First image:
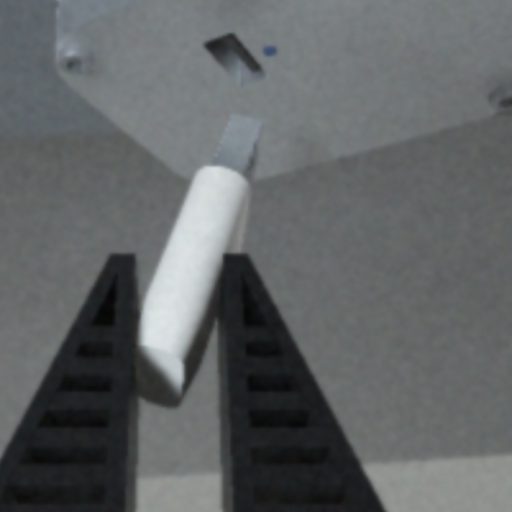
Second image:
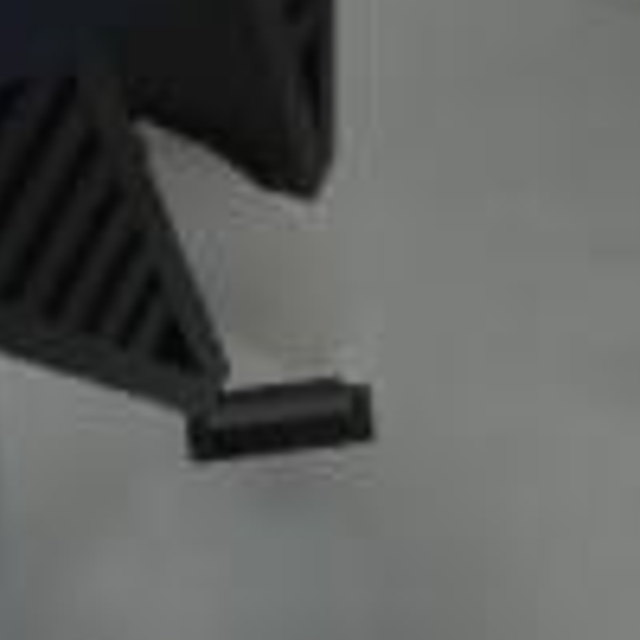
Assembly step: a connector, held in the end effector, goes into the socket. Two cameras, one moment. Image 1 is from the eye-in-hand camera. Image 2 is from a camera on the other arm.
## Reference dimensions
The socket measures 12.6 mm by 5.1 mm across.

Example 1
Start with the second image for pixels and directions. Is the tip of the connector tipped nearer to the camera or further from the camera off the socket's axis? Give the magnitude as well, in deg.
10 degrees further

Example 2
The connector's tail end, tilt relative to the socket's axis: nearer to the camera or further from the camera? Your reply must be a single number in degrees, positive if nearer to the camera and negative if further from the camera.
10

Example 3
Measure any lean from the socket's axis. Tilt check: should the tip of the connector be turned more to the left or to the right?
left

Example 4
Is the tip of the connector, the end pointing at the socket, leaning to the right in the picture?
Yes

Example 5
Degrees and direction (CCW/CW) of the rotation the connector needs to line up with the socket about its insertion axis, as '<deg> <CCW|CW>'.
31 CCW
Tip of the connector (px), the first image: (244, 146)
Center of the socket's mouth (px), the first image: (236, 61)
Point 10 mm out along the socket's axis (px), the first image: (239, 118)
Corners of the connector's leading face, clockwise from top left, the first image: (232, 111), (264, 119), (254, 177), (225, 169)
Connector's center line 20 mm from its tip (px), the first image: (203, 255)
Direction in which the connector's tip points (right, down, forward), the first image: [0.31, -0.76, 0.58]
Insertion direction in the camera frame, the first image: [0.00, -0.91, 0.42]
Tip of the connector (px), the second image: (293, 325)
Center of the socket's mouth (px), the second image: (280, 418)
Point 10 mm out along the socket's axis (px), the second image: (274, 354)
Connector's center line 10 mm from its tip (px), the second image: (233, 287)
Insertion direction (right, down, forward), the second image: [0.00, 0.41, 0.91]
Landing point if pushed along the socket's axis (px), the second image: (300, 415)
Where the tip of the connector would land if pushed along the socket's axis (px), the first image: (240, 65)
